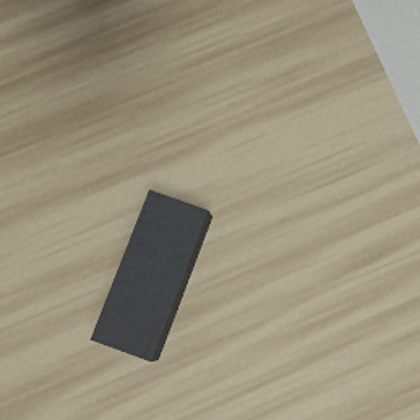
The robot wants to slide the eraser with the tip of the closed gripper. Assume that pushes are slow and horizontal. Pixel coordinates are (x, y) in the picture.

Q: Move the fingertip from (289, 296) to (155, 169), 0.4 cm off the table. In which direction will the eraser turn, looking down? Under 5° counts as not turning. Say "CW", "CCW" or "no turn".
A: CCW
